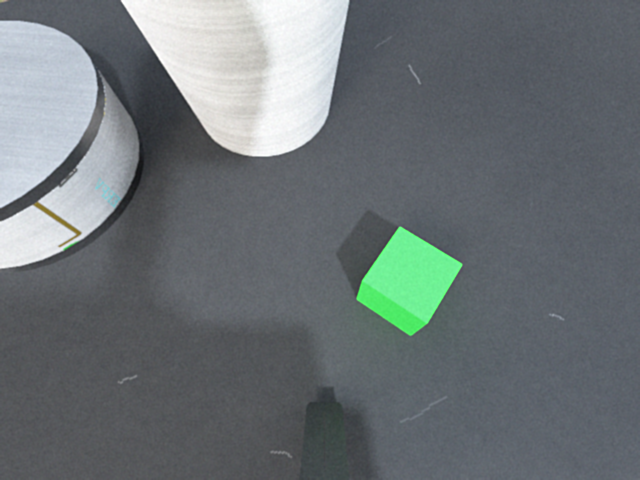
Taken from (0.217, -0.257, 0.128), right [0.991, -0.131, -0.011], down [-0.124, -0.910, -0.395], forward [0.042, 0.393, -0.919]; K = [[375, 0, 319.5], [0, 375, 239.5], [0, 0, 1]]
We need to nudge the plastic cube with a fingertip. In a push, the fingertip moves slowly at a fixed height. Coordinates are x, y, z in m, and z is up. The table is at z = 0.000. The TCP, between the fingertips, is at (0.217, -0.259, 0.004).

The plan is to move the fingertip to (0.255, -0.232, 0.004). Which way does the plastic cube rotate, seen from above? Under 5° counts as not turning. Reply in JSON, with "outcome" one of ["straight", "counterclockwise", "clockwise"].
{"outcome": "counterclockwise"}
